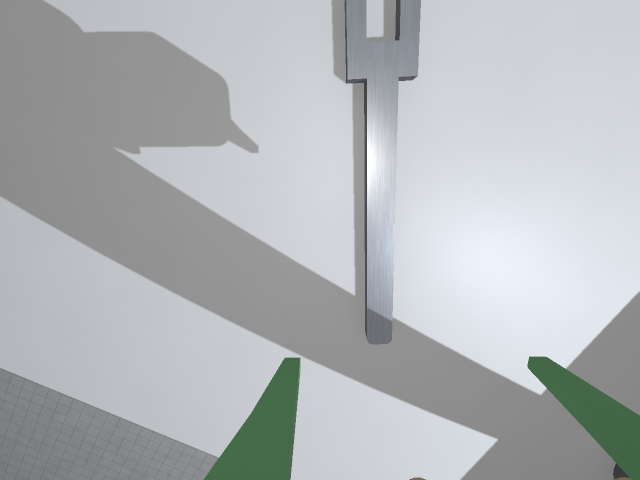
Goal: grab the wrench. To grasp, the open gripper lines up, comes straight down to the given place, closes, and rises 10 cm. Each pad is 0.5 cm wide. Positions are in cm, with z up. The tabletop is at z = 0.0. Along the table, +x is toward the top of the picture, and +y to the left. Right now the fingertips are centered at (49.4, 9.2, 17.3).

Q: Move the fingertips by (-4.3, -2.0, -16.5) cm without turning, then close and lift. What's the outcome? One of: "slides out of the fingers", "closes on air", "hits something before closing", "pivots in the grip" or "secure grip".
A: pivots in the grip

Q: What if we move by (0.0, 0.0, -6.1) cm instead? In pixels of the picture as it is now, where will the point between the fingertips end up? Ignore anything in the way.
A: (380, 287)

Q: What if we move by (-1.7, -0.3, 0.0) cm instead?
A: (419, 399)
